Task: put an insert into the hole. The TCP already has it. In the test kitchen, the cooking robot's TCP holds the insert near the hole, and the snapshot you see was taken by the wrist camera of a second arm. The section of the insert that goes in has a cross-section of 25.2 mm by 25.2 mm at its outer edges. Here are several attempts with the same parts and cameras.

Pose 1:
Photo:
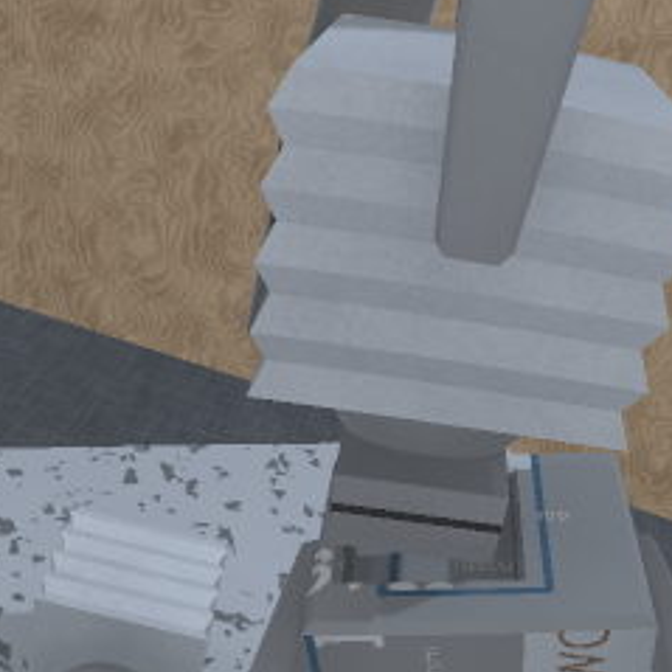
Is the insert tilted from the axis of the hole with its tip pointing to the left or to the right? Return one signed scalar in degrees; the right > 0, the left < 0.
-11

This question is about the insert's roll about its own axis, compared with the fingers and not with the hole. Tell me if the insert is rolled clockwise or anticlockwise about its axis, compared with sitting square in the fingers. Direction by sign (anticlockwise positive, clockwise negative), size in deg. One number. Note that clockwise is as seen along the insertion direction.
0
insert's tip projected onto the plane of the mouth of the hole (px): (414, 523)
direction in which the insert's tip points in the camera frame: [-0.18, 0.78, 0.60]
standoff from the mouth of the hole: 3.9 mm

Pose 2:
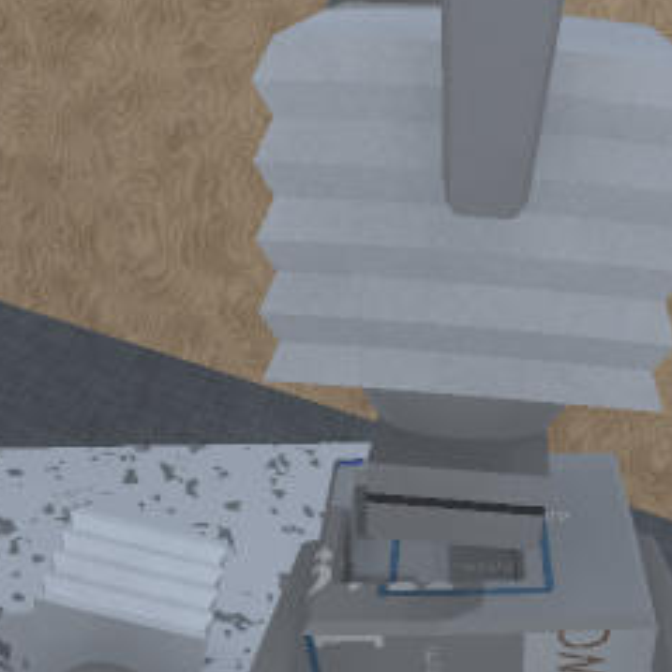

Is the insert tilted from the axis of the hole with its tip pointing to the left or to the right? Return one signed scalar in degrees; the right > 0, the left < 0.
-5

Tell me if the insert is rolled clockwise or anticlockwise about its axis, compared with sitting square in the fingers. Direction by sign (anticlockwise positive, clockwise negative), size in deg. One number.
-3
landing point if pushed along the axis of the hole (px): (458, 532)
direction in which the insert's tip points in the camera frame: [-0.07, 0.81, 0.59]
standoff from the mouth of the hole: 7.6 mm
